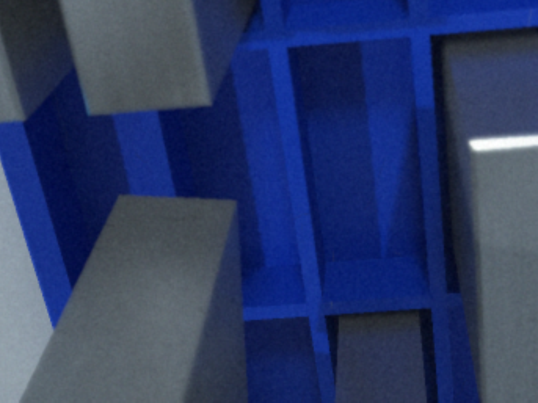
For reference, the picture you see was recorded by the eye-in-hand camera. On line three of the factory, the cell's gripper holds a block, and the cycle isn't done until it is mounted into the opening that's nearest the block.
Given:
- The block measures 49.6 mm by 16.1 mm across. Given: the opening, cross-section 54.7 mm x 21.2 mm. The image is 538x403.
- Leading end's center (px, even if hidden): (192, 321)
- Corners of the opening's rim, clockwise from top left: (145, 58), (268, 48), (306, 303), (200, 310)
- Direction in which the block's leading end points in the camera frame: [0.04, -0.46, 0.89]
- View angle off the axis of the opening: 35°
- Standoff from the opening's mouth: 27 mm
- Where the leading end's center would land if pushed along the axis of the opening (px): (224, 214)
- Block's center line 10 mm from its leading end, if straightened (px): (176, 373)
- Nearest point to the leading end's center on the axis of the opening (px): (201, 292)
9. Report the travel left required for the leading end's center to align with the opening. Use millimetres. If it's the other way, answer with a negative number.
0
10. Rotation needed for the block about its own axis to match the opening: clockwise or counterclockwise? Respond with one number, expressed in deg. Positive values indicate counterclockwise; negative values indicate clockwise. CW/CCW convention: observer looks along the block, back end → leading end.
7
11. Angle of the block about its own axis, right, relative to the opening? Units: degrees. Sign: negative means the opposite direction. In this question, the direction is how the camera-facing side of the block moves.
7
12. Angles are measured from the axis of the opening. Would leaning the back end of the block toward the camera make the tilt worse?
No
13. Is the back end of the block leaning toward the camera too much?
No
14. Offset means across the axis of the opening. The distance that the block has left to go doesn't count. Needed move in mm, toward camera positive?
6 mm
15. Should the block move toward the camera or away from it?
toward
